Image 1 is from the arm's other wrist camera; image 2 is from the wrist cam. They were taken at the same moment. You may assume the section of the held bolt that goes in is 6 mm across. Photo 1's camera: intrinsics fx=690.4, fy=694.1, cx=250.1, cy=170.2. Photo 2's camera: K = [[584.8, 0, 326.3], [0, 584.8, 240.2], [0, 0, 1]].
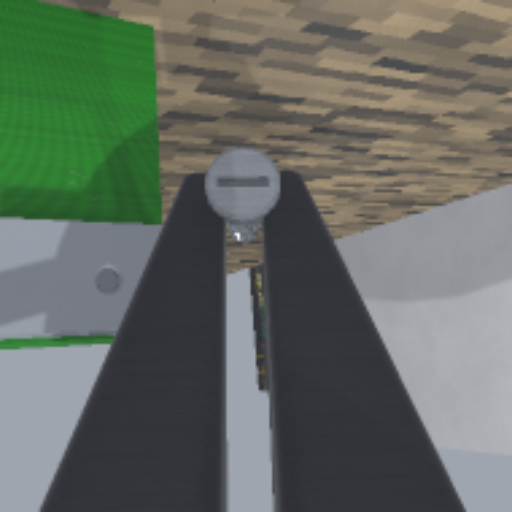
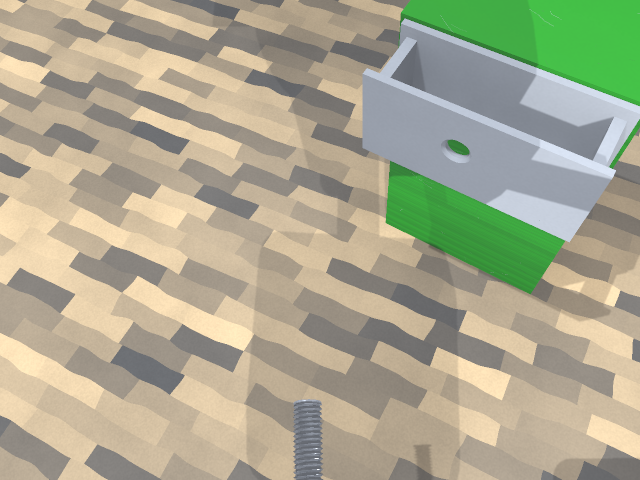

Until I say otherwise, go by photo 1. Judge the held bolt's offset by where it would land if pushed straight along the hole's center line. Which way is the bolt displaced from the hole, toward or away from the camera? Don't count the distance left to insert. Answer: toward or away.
toward

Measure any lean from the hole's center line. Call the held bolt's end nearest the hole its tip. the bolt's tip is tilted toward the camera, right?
no

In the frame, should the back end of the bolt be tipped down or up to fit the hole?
down

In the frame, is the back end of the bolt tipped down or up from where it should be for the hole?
up

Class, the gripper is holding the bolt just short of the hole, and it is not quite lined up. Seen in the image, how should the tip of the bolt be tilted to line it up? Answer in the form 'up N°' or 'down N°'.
up 11°

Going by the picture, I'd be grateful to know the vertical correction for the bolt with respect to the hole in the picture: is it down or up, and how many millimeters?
Down, 0.7 mm

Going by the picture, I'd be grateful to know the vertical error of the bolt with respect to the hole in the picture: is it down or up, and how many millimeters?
Up, 0.7 mm
